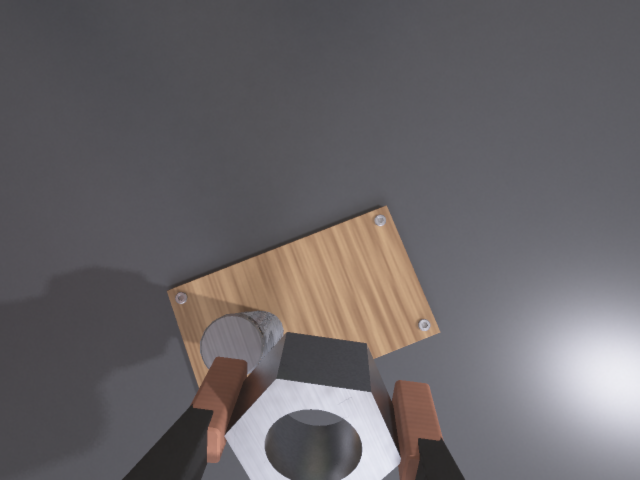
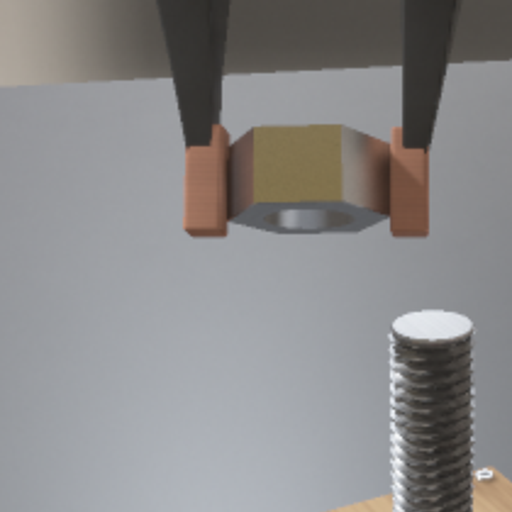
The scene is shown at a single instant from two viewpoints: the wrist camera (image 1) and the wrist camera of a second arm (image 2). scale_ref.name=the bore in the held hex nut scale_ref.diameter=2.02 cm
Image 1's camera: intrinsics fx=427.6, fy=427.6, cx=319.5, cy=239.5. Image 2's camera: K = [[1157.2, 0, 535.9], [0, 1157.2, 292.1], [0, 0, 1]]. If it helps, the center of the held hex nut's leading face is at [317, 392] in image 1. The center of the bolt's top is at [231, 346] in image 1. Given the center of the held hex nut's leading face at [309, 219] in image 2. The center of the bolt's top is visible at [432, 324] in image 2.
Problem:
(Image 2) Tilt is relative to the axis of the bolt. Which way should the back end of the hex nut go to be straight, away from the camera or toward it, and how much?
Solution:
Toward the camera, 28 degrees.
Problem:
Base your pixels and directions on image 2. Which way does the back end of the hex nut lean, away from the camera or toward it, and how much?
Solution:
Away from the camera, 28 degrees.
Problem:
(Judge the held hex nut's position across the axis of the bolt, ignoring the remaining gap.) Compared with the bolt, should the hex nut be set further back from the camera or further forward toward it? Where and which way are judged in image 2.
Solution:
Further forward
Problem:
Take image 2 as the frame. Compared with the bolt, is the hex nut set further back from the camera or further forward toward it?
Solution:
Further back
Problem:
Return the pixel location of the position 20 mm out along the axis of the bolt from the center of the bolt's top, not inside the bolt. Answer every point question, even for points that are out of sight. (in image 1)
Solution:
[213, 354]
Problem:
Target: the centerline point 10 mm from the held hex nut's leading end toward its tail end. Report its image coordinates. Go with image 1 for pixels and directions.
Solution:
[315, 423]
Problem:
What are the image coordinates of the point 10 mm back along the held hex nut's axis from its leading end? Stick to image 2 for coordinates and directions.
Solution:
[309, 176]
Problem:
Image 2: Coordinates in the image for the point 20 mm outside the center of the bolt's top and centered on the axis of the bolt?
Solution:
[432, 241]
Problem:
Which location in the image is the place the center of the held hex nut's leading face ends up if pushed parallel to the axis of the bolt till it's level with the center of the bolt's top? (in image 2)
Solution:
[313, 316]
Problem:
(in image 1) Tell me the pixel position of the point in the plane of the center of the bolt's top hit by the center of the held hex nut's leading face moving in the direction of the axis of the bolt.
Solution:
[319, 376]
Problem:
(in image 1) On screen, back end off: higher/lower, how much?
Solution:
Lower, 28°
